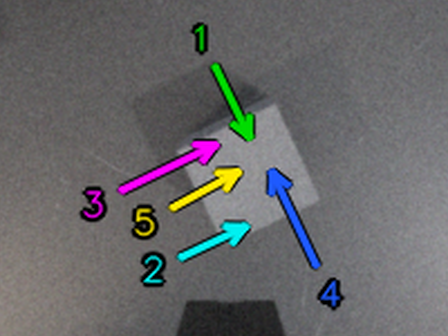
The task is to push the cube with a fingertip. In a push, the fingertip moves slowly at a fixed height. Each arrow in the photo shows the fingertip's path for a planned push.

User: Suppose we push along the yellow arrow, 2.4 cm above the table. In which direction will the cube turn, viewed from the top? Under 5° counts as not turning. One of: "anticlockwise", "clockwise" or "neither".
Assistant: neither
